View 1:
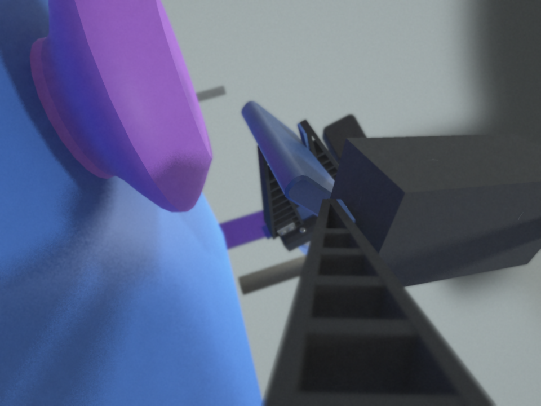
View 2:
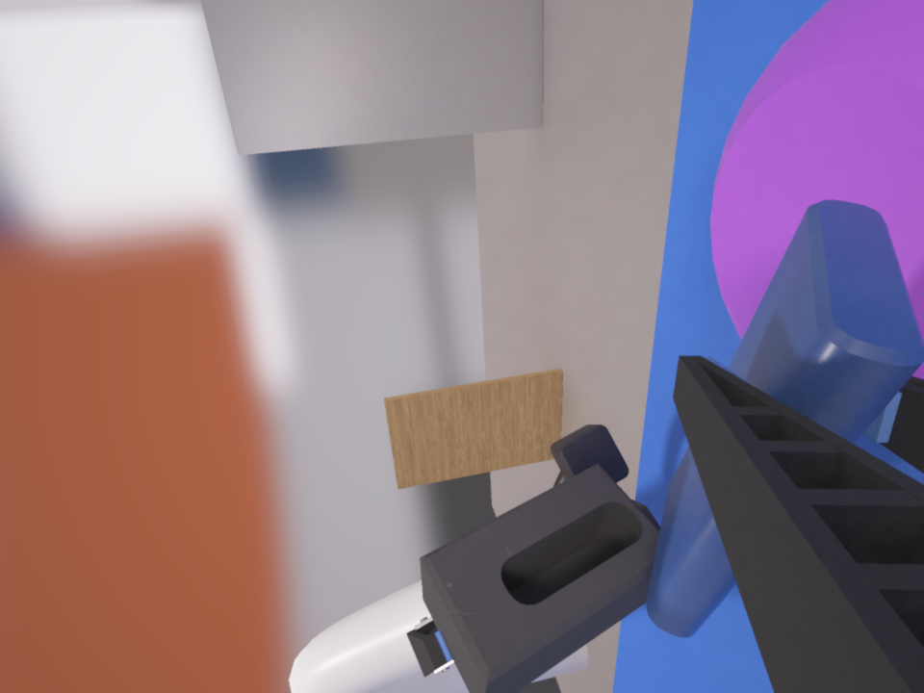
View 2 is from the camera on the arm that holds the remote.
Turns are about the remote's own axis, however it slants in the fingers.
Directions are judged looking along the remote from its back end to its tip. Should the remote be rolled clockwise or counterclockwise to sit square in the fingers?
counterclockwise
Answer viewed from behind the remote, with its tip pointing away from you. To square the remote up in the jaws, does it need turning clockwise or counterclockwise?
counterclockwise
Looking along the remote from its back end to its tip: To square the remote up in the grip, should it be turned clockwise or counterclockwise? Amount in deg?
25 degrees counterclockwise
